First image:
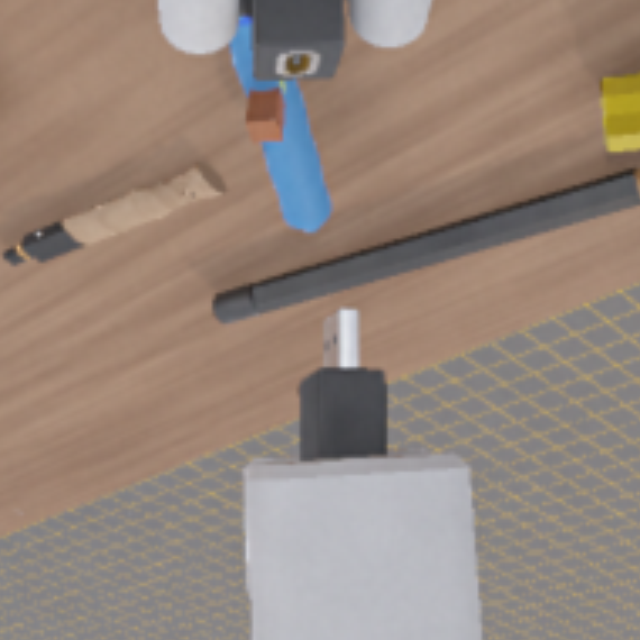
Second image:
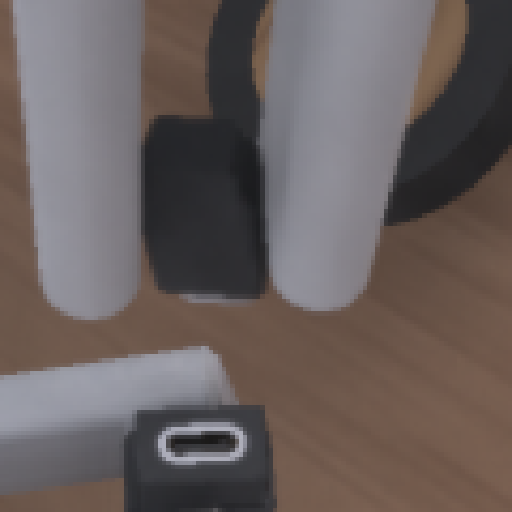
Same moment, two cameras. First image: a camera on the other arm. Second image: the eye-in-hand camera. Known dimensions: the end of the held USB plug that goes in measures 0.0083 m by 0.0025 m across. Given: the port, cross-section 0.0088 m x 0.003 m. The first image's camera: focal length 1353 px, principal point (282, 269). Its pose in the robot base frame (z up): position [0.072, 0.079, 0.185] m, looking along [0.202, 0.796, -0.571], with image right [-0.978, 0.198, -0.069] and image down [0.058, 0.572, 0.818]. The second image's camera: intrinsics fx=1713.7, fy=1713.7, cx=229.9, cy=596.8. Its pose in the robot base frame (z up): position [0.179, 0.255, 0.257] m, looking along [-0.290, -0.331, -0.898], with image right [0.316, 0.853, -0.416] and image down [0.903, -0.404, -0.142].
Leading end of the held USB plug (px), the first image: (340, 315)
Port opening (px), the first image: (297, 63)
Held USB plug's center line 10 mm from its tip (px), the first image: (341, 401)
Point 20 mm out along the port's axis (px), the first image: (305, 233)
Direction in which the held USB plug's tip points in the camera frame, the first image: [0.00, -0.97, 0.24]
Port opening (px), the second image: (202, 443)
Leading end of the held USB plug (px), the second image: (219, 294)
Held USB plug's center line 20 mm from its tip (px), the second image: (201, 199)
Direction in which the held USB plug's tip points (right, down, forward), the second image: [0.08, 0.27, 0.96]
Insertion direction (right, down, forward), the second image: [-0.05, 0.33, 0.94]
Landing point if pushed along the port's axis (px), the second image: (208, 415)
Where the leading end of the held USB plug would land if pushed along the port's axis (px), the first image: (327, 65)
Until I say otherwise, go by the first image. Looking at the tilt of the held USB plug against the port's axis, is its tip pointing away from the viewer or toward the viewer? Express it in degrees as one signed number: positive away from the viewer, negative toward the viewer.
8
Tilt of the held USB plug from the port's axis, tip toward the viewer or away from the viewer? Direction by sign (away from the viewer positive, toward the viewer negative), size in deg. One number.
8
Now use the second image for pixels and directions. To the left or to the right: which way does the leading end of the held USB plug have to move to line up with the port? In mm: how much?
0.4 mm left
